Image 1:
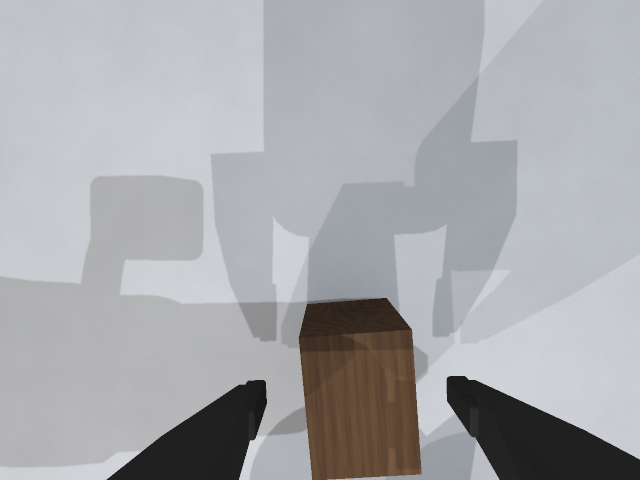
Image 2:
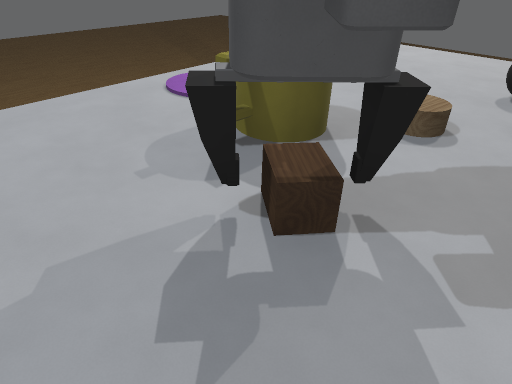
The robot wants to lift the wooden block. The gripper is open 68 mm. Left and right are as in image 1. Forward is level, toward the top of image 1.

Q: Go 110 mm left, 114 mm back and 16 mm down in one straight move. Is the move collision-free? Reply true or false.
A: false
